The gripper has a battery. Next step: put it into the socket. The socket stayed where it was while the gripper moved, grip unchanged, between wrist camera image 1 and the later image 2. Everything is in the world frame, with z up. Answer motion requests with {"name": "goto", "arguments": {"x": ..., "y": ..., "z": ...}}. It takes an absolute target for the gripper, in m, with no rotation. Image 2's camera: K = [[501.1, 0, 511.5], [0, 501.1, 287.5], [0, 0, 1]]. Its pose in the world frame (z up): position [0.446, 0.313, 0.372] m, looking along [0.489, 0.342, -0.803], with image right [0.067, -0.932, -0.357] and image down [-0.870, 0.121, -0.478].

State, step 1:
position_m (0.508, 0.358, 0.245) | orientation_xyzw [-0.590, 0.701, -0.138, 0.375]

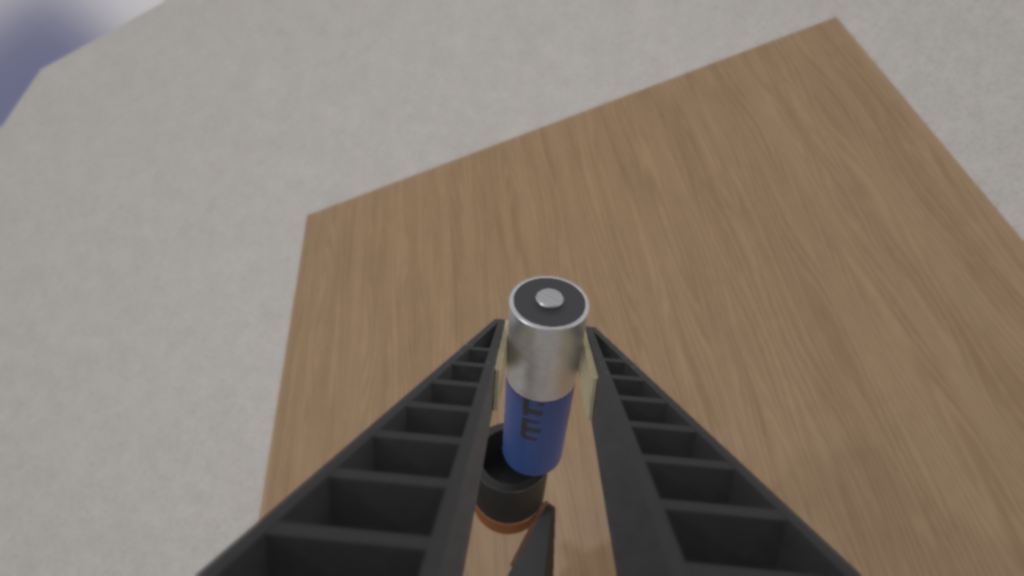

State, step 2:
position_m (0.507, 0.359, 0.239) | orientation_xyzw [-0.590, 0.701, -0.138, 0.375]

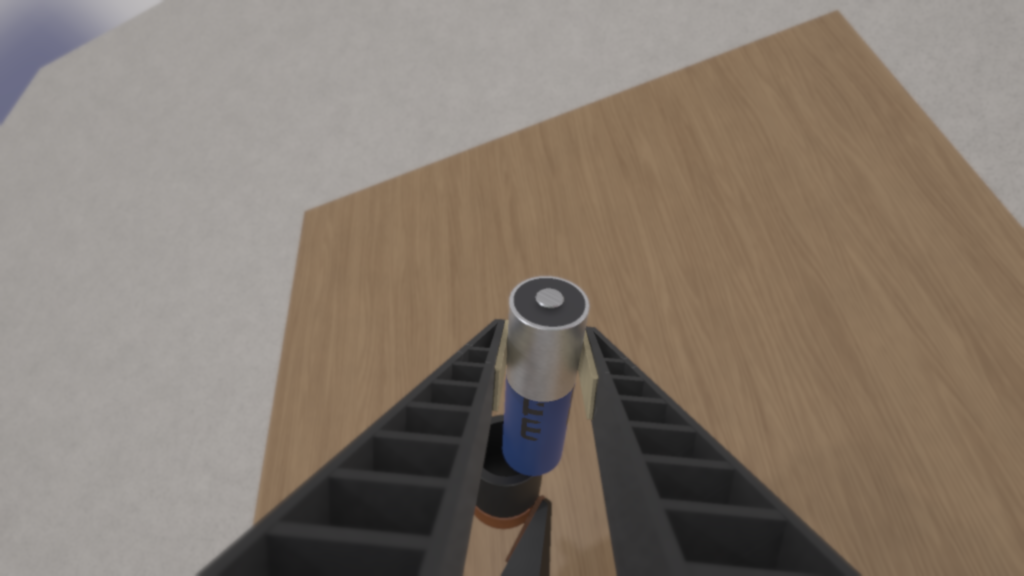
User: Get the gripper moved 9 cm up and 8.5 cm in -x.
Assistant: {"name": "goto", "arguments": {"x": 0.422, "y": 0.359, "z": 0.329}}
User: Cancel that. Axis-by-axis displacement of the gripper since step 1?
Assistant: (-0.001, 0.001, -0.006)
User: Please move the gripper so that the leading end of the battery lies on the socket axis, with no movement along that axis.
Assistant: {"name": "goto", "arguments": {"x": 0.507, "y": 0.368, "z": 0.242}}
